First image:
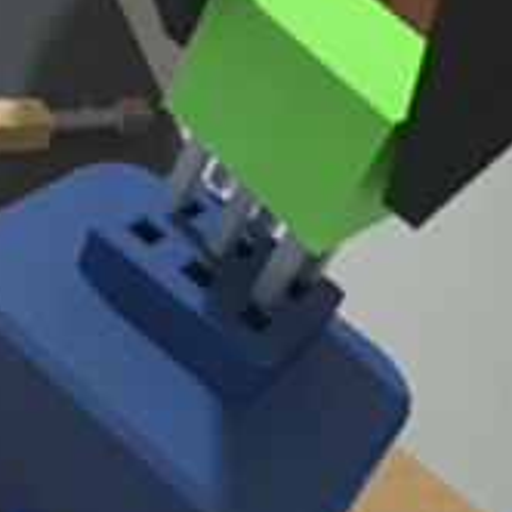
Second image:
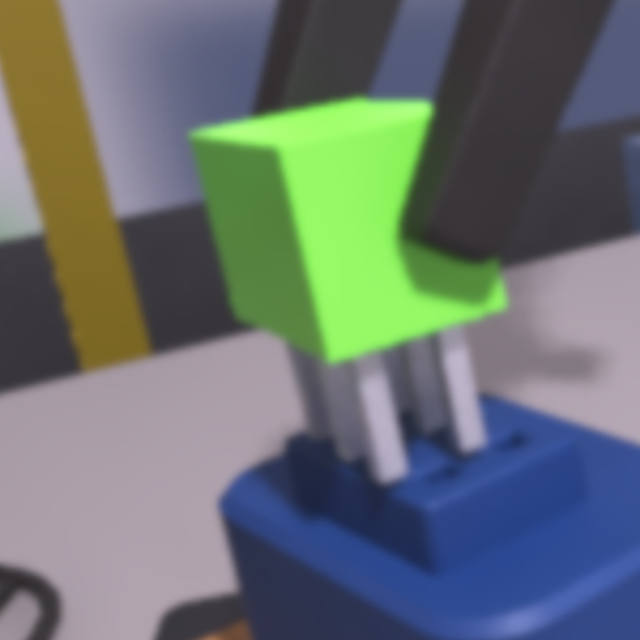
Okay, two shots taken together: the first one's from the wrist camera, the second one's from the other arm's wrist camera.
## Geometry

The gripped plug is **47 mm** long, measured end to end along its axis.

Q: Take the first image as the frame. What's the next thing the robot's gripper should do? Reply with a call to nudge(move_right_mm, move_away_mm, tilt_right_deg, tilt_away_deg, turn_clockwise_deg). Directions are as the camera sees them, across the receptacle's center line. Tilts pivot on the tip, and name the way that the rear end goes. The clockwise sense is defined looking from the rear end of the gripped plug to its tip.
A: nudge(-1.7, -5.3, -3, 1, -8)
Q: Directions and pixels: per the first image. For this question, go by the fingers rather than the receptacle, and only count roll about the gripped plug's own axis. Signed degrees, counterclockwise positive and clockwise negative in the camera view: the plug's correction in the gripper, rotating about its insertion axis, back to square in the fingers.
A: 8°
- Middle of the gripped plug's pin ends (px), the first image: (241, 237)
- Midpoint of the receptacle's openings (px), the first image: (221, 257)
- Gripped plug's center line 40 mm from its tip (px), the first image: (335, 62)
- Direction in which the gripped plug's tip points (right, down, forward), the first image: [-0.37, 0.76, 0.53]
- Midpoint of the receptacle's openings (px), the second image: (426, 436)
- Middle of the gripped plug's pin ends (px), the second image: (394, 439)
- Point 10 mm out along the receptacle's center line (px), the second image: (415, 374)
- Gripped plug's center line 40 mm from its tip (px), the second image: (332, 168)
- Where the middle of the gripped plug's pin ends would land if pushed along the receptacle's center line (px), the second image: (396, 450)
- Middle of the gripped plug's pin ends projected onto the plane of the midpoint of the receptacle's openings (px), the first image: (238, 243)
